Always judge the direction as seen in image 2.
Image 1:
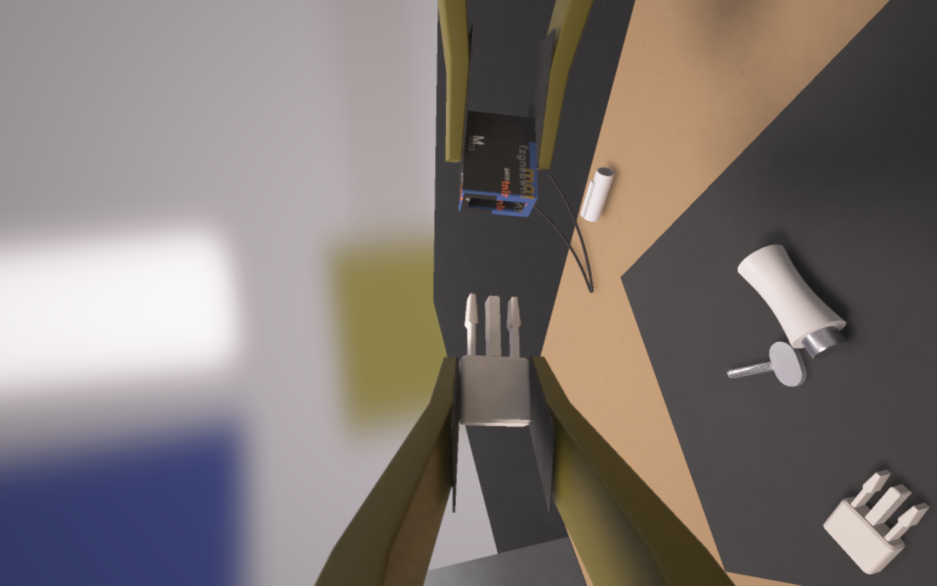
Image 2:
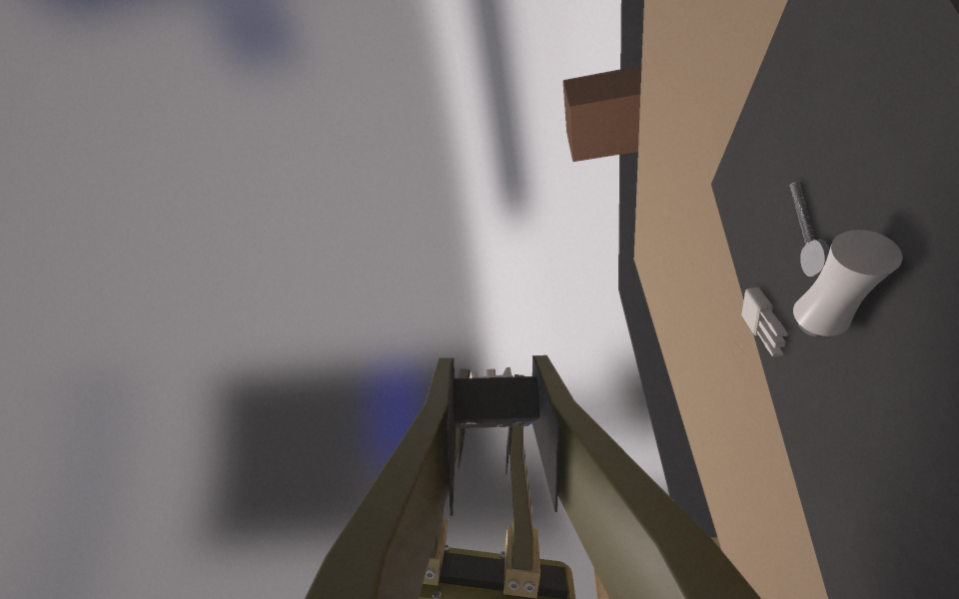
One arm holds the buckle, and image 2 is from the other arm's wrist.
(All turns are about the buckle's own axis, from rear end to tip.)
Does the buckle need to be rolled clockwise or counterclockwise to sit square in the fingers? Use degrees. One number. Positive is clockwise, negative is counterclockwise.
11
